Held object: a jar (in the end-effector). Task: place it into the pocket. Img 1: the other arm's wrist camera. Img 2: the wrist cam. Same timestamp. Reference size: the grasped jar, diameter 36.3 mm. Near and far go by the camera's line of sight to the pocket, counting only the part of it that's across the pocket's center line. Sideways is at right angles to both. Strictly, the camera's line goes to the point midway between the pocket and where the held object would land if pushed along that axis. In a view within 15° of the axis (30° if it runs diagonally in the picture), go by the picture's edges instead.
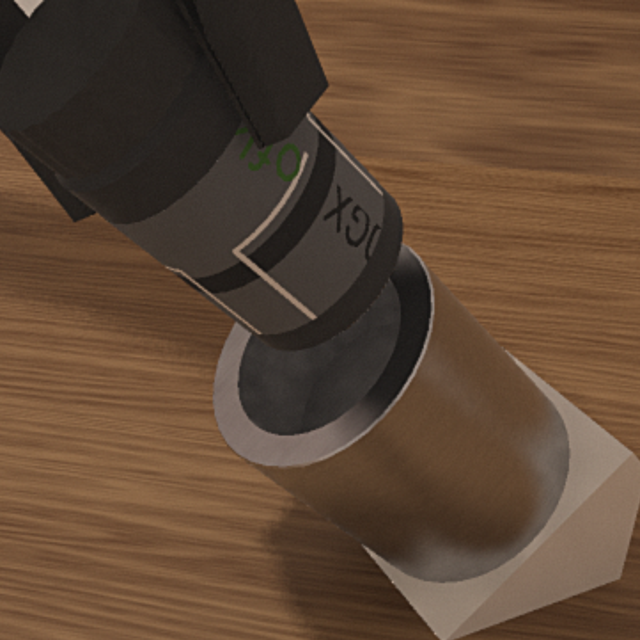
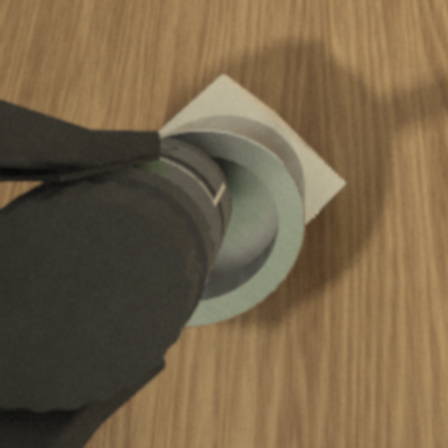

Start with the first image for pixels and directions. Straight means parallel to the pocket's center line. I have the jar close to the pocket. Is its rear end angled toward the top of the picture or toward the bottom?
Bottom

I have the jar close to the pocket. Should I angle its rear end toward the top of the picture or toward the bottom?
Top

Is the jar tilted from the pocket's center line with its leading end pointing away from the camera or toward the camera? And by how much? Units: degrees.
Toward, 1°
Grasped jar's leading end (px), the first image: [328, 272]
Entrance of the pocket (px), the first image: [315, 347]
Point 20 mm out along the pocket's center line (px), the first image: [254, 292]
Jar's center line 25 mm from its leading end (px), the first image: [244, 196]
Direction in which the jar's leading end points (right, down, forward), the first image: [0.63, 0.41, 0.66]
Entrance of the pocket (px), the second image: [198, 228]
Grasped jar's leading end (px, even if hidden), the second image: [150, 208]
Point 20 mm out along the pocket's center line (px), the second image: [187, 246]
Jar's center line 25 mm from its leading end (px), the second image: [127, 234]
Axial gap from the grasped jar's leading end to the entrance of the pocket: 9.7 mm
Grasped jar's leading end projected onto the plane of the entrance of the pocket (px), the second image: [158, 201]
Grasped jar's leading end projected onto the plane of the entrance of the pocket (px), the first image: [355, 298]
